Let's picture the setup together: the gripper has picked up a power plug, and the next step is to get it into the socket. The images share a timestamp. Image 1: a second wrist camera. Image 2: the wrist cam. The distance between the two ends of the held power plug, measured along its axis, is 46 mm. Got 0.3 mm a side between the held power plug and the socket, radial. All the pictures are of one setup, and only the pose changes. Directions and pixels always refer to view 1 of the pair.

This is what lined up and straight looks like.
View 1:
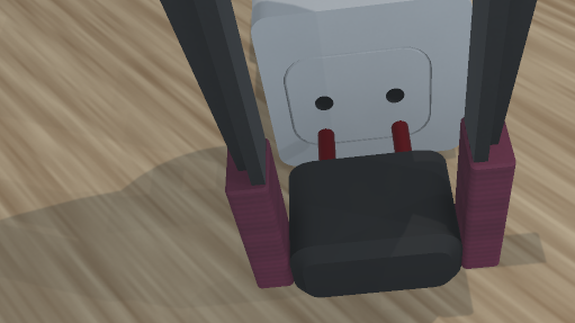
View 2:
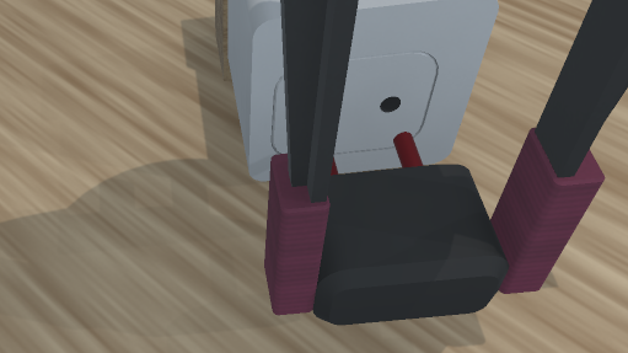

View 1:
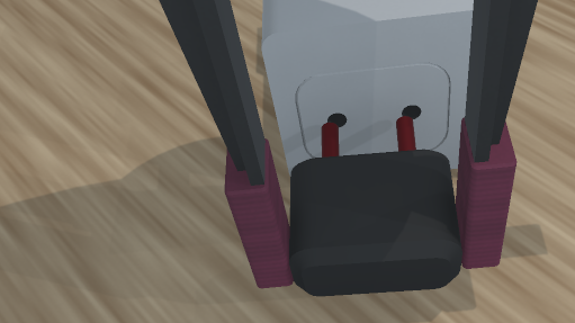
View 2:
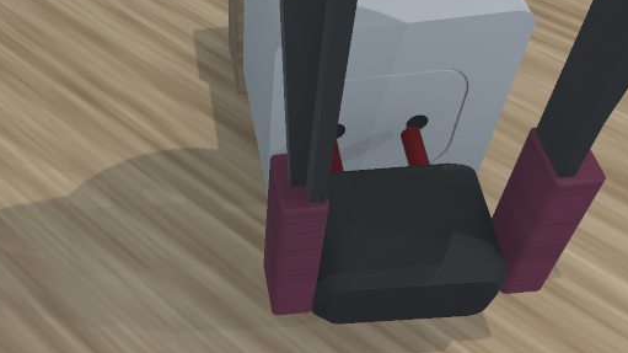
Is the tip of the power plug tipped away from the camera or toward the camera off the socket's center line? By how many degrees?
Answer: toward, 3.1°
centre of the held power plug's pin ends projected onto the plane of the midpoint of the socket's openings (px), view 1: [366, 119]

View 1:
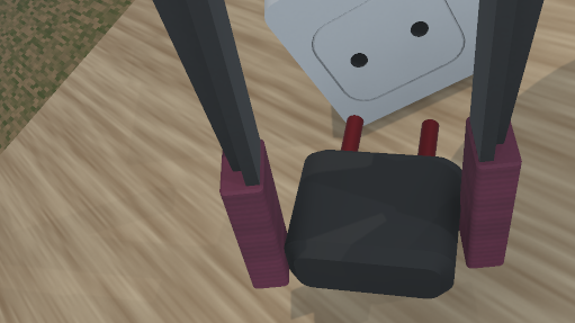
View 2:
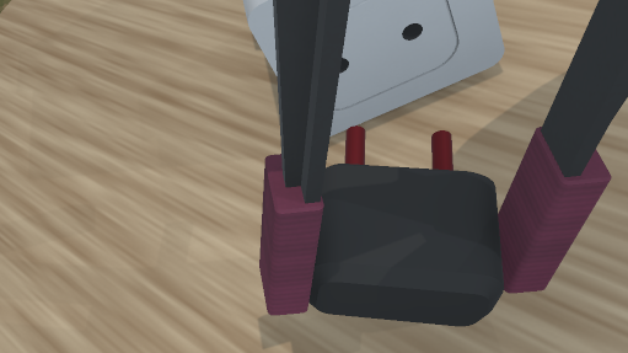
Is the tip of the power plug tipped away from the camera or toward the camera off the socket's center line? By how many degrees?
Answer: toward, 3.5°
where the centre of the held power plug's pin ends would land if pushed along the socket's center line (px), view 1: [381, 44]
